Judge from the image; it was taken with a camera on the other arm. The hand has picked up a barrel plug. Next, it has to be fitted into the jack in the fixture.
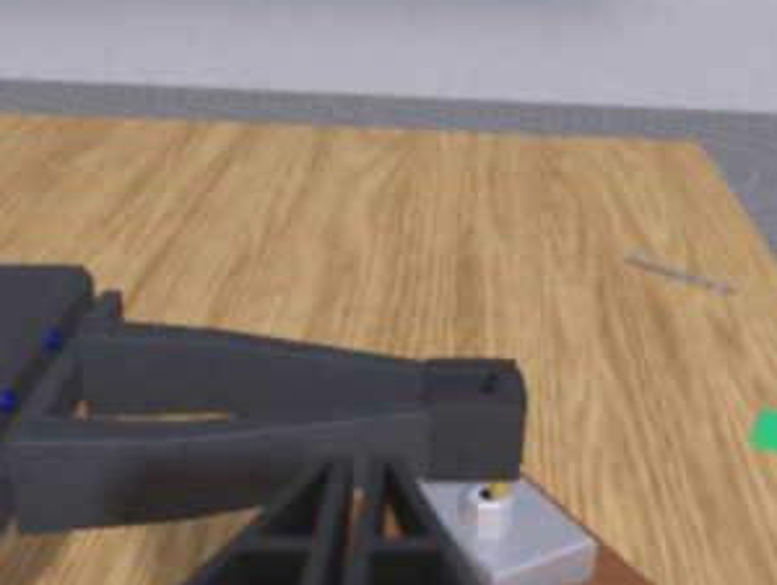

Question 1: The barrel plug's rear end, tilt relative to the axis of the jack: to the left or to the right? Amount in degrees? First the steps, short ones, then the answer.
Tip at [498, 496]
30 mm back along its center line: [506, 396]
If it were straight, that would be at [503, 399]
The difference has a component of 2.7 px to the right
At about 3.76 px/mm, that's 2.7 / 3.76 = 0.7 mm
Its rear end leans asin(0.7 / 30) = 1° that way, so its tip points to the left
So: 1 degree right
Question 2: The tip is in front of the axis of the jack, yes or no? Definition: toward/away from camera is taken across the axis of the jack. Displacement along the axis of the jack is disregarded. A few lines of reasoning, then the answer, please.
Tip at [498, 496], jack at [489, 494]
Gap along the axis ≈ 5.4 mm
Pushed straight in, it lands at [498, 513]
Its miss has a component of 18.9 px toward the viewer
Scale that way ≈ 2.04 px/mm
Offset = 18.9 / 2.04 = 9.3 mm
So: Yes
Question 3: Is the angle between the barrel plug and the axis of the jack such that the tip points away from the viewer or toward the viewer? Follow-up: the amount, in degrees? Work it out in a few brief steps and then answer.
Tip at [498, 496]
30 mm back along its center line: [506, 396]
If it were straight, that would be at [503, 399]
The difference has a component of 4.2 px away from the viewer
At about 1.81 px/mm, that's 4.2 / 1.81 = 2.3 mm
Its rear end leans asin(2.3 / 30) = 4° that way, so its tip points toward the viewer
So: 4 degrees toward
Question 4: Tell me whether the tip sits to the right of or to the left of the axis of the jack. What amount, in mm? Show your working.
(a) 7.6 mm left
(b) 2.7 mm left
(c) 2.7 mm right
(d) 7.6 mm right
Tip at [498, 496], jack at [489, 494]
Gap along the axis ≈ 5.4 mm
Pushed straight in, it lands at [498, 513]
Its miss has a component of 9.8 px to the right
Scale that way ≈ 3.58 px/mm
Offset = 9.8 / 3.58 = 2.7 mm
So: c
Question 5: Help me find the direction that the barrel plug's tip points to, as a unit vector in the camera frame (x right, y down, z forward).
[-0.08, 0.96, 0.27]
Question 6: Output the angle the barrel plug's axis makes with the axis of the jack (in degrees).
5
